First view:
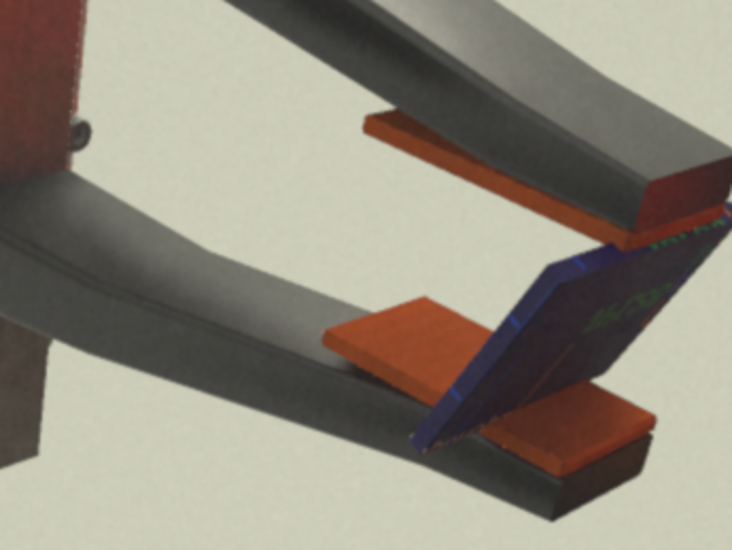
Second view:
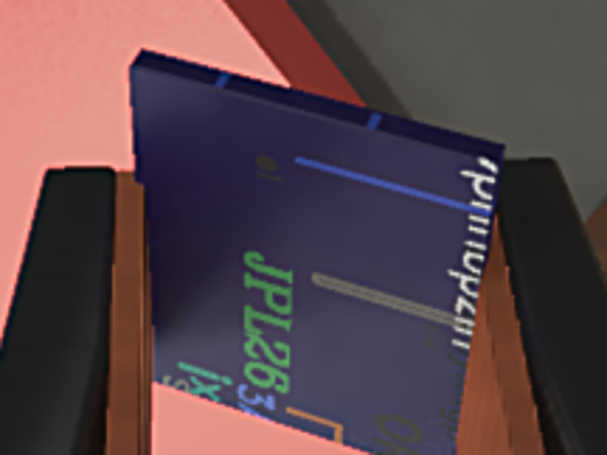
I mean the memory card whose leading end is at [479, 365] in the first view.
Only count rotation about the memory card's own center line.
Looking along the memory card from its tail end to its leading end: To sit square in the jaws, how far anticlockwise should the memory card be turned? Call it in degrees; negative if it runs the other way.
-23.7
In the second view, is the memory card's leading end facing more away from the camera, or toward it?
toward
